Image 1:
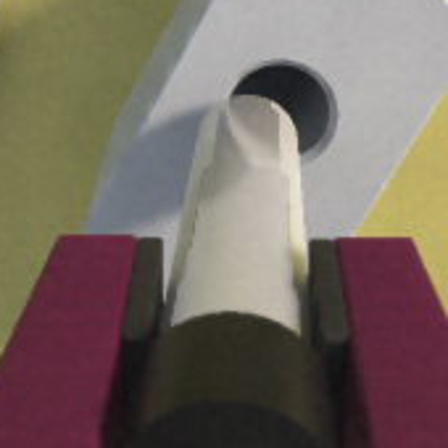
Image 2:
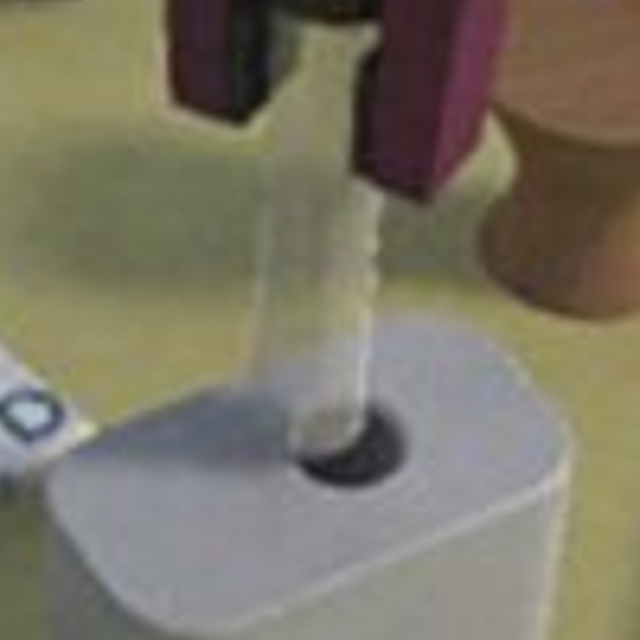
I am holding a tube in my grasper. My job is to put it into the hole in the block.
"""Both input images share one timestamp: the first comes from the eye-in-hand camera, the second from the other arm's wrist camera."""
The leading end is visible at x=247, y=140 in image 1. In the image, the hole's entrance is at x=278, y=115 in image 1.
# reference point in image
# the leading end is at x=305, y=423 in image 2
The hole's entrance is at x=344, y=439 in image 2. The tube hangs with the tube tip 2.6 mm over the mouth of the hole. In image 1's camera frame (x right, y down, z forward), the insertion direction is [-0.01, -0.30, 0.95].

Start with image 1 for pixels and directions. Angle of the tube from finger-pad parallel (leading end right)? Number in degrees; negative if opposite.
1
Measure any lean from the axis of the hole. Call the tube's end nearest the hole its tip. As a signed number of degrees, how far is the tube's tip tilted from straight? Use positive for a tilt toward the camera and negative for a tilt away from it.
-4°
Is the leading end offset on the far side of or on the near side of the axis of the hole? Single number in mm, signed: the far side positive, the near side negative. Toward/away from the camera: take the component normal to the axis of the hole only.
2
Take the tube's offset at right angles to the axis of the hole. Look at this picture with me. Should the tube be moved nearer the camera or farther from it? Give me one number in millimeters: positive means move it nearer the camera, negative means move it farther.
+2 mm
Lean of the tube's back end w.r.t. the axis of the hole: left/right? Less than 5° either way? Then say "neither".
neither
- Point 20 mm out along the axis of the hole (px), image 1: x=284, y=180
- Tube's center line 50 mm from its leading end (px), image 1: x=235, y=331
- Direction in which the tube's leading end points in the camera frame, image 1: [0.01, -0.23, 0.97]
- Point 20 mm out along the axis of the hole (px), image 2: x=353, y=317
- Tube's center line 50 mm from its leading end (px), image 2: x=329, y=75
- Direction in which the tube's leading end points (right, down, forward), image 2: [-0.01, 0.82, 0.57]
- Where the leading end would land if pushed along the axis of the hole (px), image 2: x=304, y=438
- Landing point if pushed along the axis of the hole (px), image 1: x=247, y=132
